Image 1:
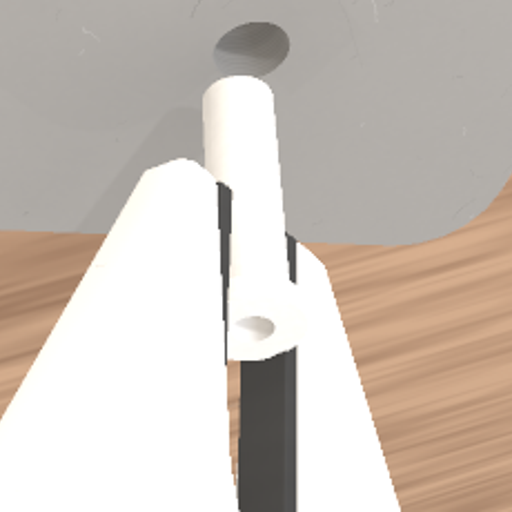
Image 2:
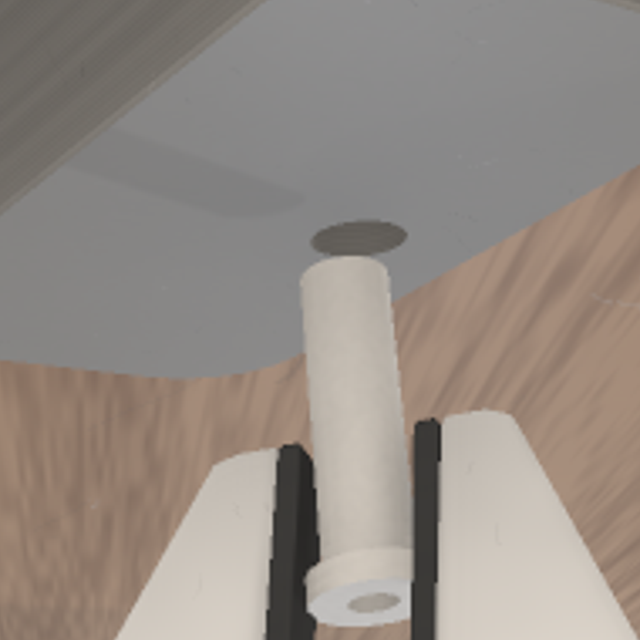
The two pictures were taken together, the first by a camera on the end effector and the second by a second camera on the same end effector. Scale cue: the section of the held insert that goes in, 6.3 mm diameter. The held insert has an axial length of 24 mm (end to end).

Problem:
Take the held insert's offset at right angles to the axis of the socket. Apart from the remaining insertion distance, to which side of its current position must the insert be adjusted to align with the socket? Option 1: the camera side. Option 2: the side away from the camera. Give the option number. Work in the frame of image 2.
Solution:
2
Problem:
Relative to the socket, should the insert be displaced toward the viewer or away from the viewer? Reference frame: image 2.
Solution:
Away from the viewer
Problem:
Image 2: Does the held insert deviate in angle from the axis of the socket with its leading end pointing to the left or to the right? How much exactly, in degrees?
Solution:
Left, 1 degree
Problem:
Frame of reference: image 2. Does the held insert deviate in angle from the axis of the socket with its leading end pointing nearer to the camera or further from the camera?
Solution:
Further
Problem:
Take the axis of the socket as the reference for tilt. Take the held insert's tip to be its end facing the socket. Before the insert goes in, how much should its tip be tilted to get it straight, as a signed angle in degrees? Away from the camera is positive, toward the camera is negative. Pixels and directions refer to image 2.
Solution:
-9°
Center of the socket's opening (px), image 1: (251, 51)
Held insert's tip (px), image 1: (237, 100)
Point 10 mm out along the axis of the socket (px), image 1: (275, 131)
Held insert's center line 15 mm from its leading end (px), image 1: (246, 236)
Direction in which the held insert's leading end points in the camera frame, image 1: [-0.11, -0.63, 0.77]
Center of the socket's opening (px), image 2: (359, 239)
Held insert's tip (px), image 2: (344, 278)
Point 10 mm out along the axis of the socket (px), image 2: (368, 369)
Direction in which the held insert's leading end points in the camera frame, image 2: [-0.14, -0.80, 0.59]
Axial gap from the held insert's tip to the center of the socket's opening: 0.39 cm
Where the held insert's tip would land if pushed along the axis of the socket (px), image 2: (340, 227)
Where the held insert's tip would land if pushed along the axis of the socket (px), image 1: (228, 69)
